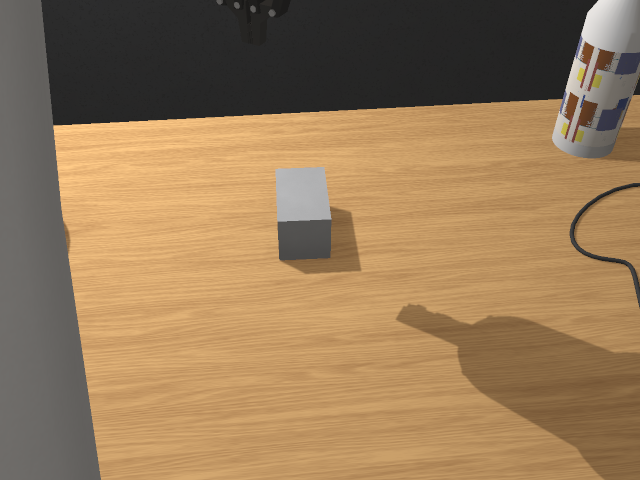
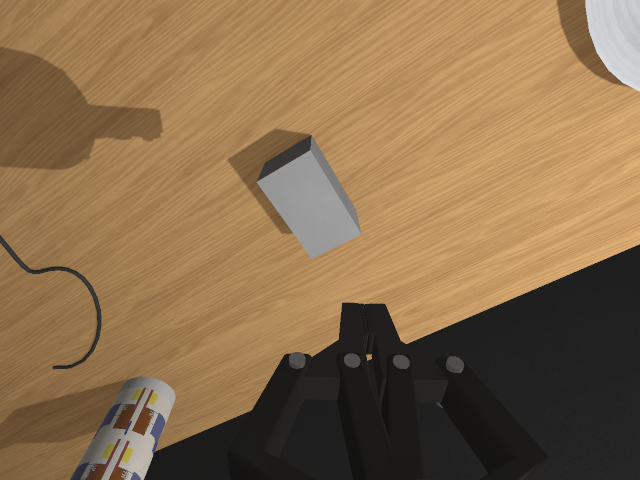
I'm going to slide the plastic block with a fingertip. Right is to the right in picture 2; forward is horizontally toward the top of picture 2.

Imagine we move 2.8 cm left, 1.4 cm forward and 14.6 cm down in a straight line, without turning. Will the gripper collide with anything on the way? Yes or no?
No
